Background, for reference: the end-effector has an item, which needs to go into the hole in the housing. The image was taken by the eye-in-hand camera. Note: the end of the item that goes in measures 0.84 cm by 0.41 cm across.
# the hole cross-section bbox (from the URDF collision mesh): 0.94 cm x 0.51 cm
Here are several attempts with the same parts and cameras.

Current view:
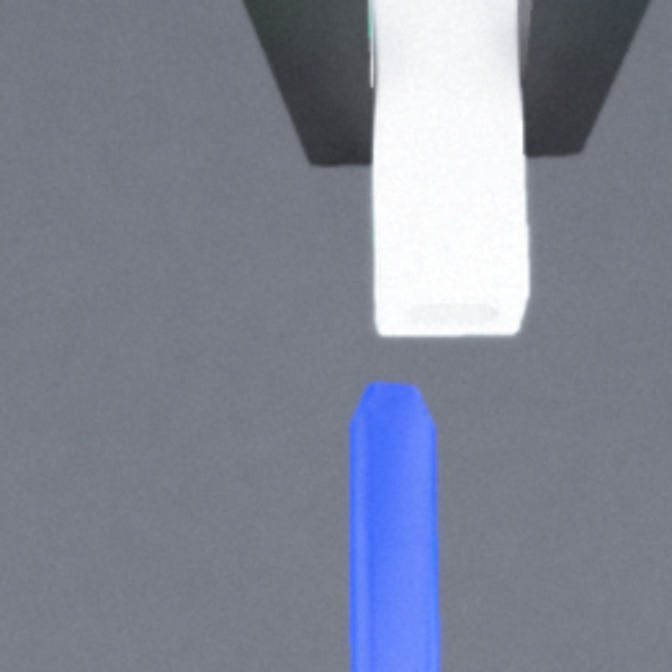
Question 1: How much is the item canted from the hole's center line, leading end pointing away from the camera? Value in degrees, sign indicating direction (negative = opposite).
+3
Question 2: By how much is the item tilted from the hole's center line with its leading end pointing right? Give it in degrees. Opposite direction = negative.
+1

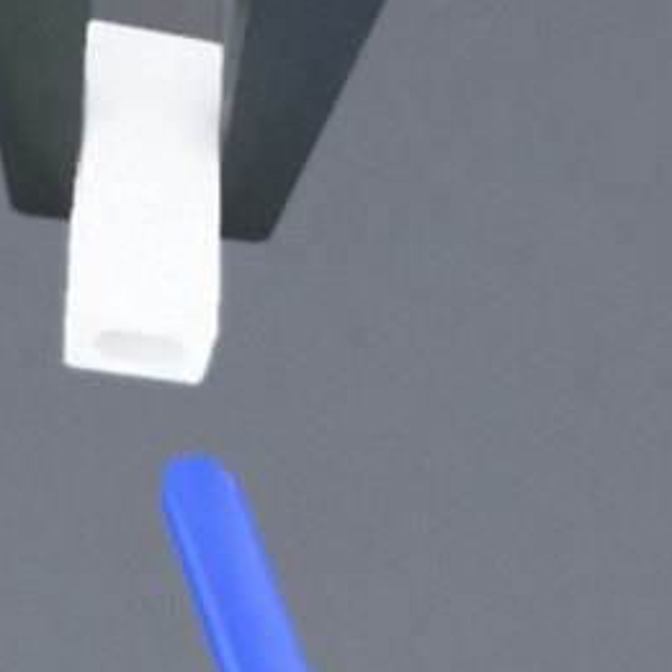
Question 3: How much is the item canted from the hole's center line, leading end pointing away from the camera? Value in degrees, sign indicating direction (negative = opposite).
+3
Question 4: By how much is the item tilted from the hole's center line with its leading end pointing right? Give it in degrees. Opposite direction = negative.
-18
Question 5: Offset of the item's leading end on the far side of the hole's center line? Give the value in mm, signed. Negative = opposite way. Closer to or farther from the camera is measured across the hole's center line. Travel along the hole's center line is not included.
+6

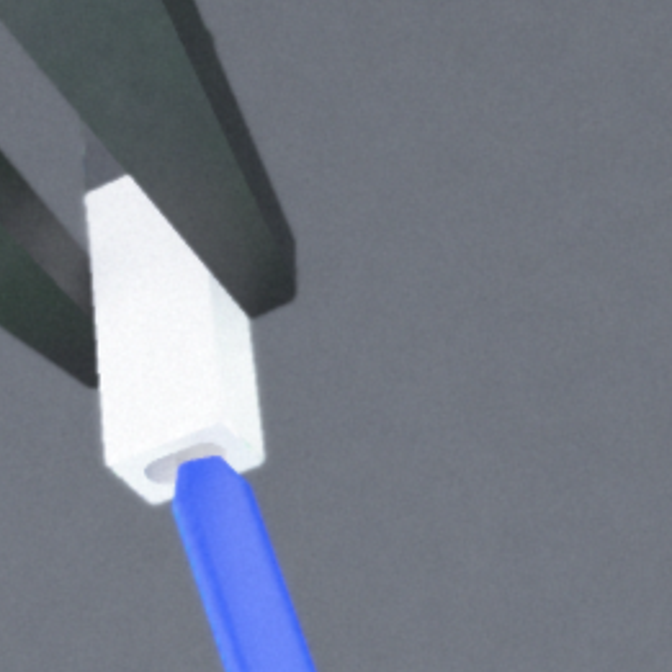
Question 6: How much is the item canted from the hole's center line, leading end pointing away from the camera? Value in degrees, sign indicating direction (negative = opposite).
-1
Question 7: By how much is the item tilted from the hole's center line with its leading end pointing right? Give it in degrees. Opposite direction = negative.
-11
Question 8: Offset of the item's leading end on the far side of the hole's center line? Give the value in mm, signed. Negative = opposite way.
-3

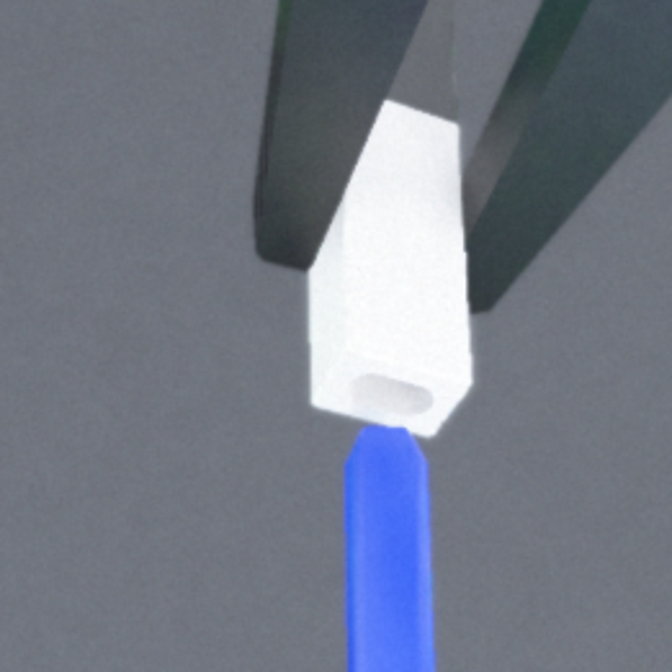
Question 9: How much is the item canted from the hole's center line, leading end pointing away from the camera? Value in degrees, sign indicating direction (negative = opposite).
-5
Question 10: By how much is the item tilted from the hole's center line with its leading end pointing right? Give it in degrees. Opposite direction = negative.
0
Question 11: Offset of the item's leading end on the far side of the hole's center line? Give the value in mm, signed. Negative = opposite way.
+2

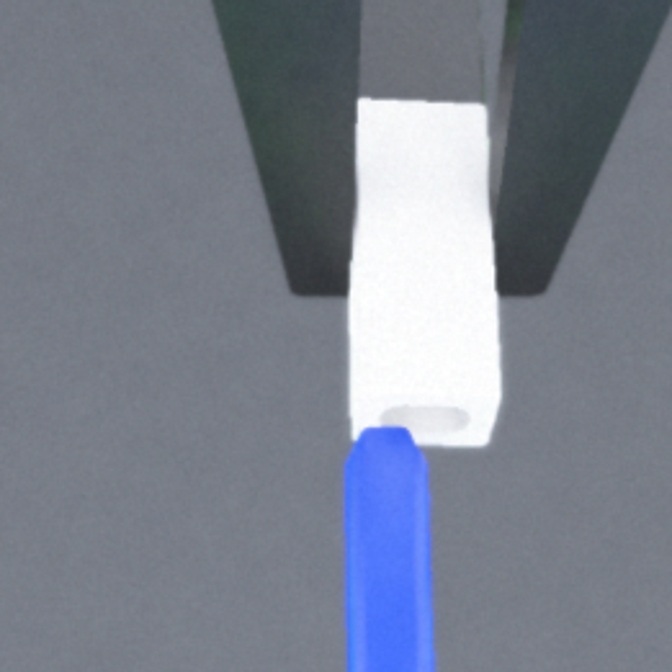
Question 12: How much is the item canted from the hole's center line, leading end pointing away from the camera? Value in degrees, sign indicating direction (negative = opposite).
0
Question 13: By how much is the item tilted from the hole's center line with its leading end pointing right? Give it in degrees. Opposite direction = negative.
0
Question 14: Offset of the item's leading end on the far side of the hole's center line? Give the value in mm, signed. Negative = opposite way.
+2

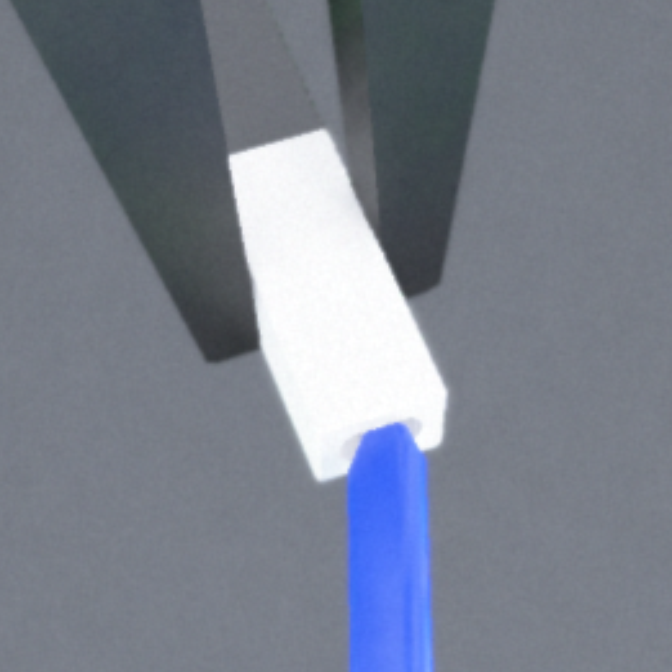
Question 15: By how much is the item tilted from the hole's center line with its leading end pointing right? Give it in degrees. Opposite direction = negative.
+19
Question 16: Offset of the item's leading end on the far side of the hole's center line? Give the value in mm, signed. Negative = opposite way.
-2
